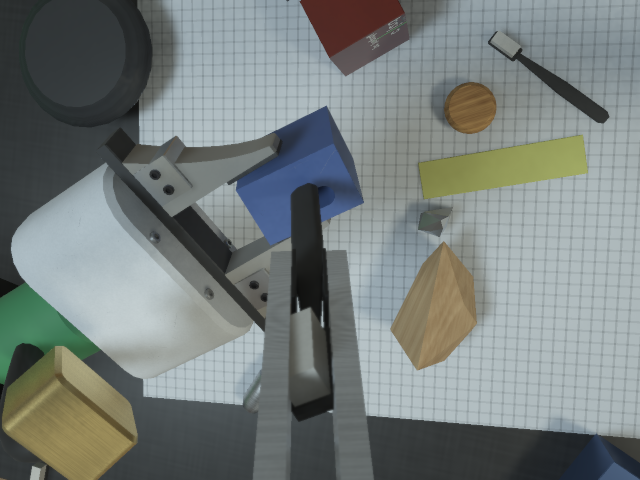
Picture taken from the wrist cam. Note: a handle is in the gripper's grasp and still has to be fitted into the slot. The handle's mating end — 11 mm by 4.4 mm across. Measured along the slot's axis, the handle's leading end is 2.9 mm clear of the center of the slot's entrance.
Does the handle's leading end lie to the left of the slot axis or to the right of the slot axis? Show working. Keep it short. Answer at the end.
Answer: Leading end at [304, 188], slot at [316, 199]
Gap along the axis ≈ 2.9 mm
Pushed straight in, it lands at [303, 184]
Its miss has a component of 11.0 px to the left
Scale that way ≈ 2.58 px/mm
Offset = 11.0 / 2.58 = 4.3 mm
So: left
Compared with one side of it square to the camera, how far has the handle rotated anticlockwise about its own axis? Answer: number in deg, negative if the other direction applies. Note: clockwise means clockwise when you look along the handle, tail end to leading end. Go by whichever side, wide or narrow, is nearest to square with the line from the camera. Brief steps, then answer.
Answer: Across its leading end, its midline runs from [296, 191] to [311, 184]
Square to the camera, that would run from [295, 188] to [312, 187]
So it's rolled about 23° anticlockwise
So: 23
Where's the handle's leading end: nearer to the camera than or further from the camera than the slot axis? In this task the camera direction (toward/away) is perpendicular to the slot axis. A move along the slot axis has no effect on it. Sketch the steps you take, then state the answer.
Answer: Leading end at [304, 188], slot at [316, 199]
Gap along the axis ≈ 2.9 mm
Pushed straight in, it lands at [303, 184]
Its miss has a component of 15.9 px nearer to the camera
Scale that way ≈ 2.33 px/mm
Offset = 15.9 / 2.33 = 6.8 mm
So: nearer
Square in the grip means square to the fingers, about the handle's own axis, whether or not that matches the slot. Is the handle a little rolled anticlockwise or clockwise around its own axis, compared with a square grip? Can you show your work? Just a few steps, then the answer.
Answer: Across its leading end, its midline runs from [296, 191] to [311, 184]
Square in the fingers, that would run from [295, 188] to [312, 187]
So it's rolled about 24° anticlockwise
So: anticlockwise
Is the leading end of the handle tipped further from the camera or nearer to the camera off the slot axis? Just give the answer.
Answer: nearer
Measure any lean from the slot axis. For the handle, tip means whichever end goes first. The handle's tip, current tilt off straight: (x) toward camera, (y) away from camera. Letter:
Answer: x
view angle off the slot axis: 27°
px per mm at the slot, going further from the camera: 2.3
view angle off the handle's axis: 27°
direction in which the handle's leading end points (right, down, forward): [-0.05, -0.53, 0.85]
